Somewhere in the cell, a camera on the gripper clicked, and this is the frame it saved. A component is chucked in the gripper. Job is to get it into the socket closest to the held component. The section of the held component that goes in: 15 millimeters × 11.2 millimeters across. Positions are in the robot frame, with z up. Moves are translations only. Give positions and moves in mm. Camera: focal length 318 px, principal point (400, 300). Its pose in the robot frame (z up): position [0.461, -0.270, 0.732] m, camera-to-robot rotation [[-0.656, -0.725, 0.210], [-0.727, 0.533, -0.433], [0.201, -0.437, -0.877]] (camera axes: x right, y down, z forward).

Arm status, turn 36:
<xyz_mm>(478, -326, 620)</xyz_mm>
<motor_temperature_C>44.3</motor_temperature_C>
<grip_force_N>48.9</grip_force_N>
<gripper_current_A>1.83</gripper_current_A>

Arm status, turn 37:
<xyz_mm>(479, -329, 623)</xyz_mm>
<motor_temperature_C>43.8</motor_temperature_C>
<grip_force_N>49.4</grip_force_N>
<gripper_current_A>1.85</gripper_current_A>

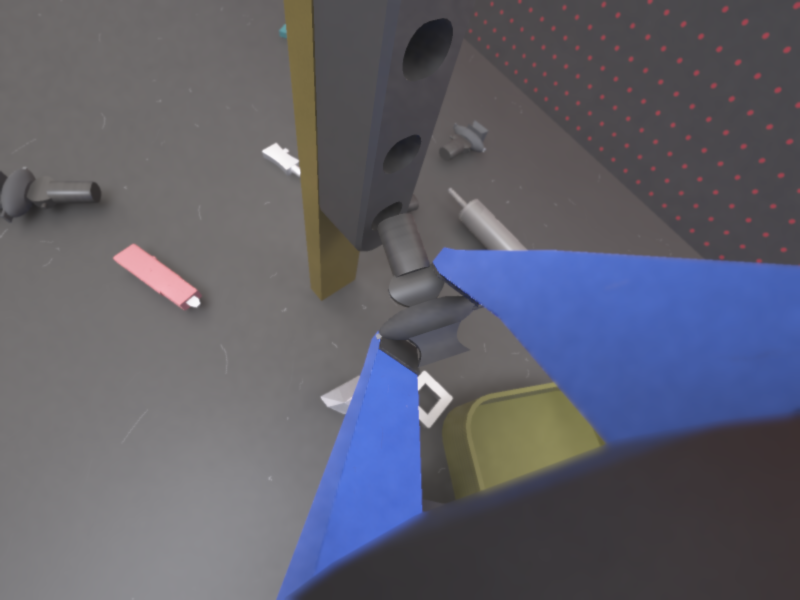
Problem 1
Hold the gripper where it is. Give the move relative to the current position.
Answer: (0, 0, 0)

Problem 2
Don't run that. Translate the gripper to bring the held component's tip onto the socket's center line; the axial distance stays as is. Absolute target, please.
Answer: (479, -330, 620)
